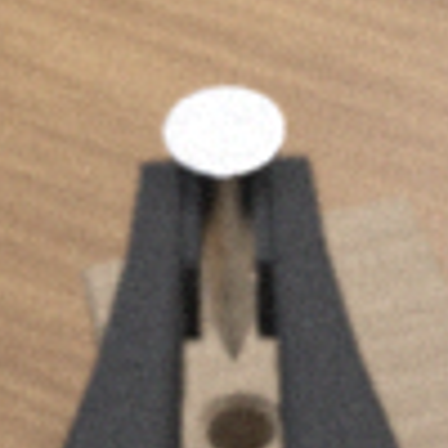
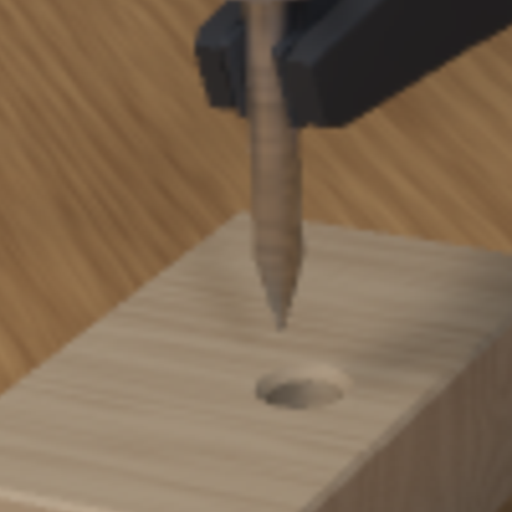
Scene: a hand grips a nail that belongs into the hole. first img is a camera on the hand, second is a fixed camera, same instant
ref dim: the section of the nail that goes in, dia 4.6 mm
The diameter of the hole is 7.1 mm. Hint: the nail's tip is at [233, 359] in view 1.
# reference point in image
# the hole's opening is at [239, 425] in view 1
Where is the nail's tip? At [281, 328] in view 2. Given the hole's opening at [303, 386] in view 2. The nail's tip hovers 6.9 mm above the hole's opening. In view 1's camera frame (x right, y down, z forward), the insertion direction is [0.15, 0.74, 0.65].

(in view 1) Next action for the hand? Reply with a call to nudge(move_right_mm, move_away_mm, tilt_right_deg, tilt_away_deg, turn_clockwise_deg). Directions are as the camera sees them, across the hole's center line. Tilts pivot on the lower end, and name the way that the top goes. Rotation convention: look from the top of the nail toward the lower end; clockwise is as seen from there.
nudge(-0.2, -2.6, -3, 6, 0)
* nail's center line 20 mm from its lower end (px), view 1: [227, 226]
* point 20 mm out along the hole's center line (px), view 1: [221, 284]
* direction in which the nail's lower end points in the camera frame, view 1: [0.09, 0.68, 0.73]
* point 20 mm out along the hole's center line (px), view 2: [292, 187]
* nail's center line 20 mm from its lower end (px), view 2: [273, 117]
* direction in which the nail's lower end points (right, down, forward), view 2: [0.04, 0.96, 0.29]
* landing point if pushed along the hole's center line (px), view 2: [285, 396]
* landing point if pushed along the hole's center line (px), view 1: [239, 406]
